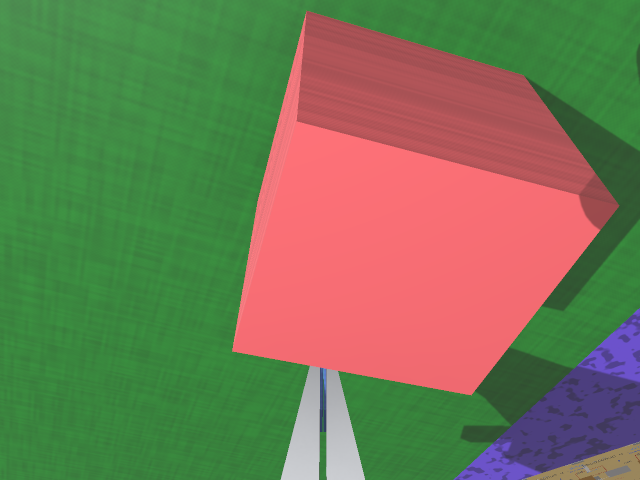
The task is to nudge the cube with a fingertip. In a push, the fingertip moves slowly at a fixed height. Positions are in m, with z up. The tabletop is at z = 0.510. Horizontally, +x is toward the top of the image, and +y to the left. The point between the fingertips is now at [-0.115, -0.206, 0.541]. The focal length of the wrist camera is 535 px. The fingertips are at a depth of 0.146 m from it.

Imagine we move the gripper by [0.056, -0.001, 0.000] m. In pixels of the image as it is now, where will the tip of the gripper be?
[327, 198]

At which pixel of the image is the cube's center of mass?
[388, 202]

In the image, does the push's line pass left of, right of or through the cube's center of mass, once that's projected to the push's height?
Left of it

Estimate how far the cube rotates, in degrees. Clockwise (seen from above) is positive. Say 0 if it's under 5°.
25

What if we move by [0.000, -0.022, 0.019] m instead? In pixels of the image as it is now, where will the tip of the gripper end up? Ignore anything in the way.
[413, 433]

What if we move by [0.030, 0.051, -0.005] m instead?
[116, 271]

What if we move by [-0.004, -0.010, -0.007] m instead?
[357, 356]
